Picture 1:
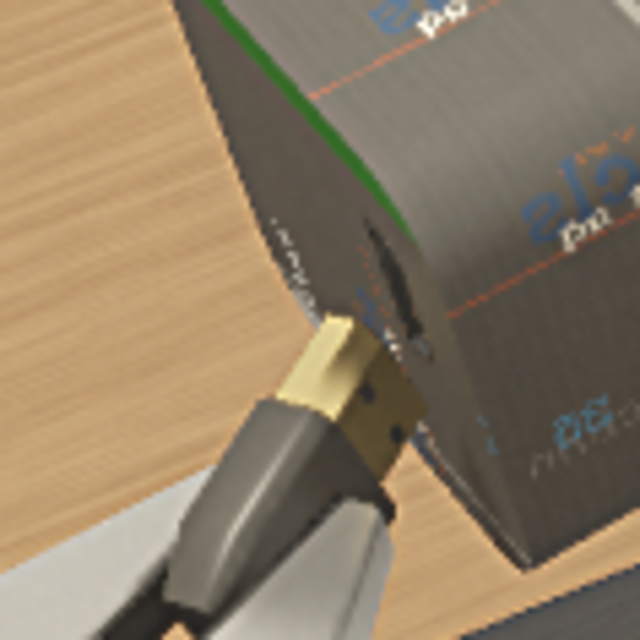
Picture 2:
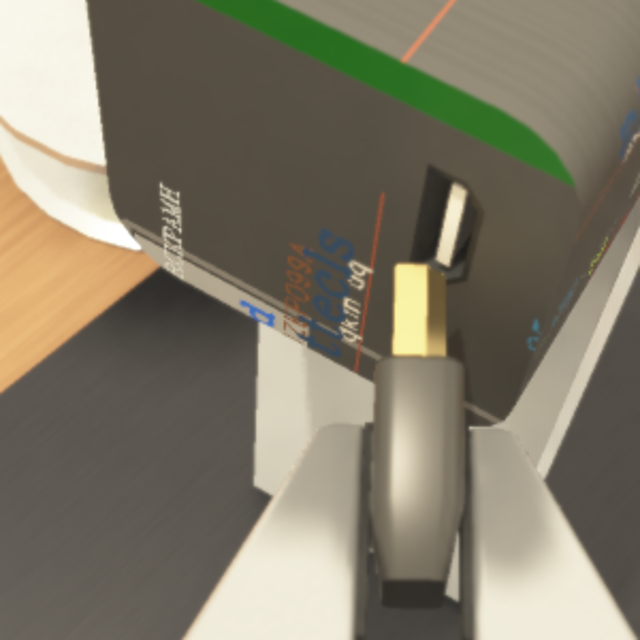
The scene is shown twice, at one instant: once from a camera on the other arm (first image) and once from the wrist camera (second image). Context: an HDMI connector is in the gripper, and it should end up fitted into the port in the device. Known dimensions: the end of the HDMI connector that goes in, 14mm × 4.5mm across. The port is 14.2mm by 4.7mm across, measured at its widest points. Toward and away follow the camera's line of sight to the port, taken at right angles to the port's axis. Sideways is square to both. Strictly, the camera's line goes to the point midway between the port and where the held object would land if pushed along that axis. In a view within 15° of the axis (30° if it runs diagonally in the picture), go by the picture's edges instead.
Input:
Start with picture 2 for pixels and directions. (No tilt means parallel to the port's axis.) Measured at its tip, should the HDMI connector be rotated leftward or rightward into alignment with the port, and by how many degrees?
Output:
Rightward, 30°
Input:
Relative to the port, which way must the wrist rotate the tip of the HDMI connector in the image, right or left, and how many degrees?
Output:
Right, 30 degrees
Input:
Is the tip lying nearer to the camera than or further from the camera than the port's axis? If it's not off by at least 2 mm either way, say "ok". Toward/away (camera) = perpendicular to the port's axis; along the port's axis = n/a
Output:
Further
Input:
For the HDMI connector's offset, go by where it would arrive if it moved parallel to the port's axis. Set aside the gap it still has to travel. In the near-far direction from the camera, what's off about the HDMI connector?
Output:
It's too far from the camera.
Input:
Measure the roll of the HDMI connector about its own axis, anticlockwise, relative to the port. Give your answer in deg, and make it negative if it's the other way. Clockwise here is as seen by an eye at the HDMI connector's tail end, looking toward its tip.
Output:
+3
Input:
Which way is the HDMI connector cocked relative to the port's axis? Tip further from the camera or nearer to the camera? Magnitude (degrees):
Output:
Nearer, 3 degrees
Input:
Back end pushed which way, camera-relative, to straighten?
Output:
Toward the camera.
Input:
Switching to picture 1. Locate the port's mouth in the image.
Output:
[402, 297]
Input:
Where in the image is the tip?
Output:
[386, 367]
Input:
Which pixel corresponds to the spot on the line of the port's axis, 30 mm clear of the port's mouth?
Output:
[70, 478]
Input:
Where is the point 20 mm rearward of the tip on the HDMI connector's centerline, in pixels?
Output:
[262, 563]
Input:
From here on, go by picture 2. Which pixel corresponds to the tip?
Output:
[419, 296]
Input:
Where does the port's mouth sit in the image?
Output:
[446, 233]
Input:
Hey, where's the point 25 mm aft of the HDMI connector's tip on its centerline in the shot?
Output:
[413, 563]
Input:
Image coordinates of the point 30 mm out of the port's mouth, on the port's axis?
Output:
[266, 490]
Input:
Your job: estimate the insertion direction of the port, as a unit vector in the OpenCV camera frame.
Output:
[0.48, -0.69, 0.54]
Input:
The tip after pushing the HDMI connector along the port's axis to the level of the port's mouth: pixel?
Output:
[435, 273]
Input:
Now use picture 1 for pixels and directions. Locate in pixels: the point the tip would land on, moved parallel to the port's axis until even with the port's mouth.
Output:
[419, 348]
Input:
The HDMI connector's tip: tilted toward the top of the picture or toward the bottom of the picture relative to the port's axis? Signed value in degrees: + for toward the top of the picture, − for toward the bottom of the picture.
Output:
+27
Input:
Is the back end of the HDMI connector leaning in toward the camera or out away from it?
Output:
toward
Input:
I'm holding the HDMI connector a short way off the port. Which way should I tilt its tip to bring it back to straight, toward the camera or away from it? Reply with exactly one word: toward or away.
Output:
toward
